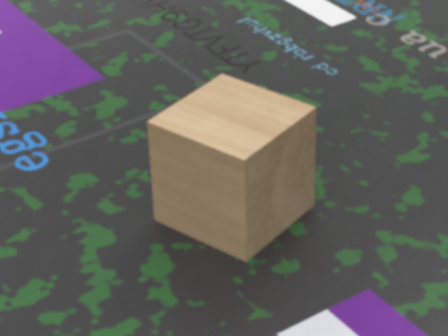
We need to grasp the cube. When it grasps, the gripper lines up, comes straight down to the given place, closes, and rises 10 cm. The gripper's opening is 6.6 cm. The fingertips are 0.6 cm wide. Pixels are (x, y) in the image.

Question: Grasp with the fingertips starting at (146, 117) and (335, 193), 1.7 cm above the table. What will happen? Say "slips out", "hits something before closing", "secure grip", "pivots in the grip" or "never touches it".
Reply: secure grip
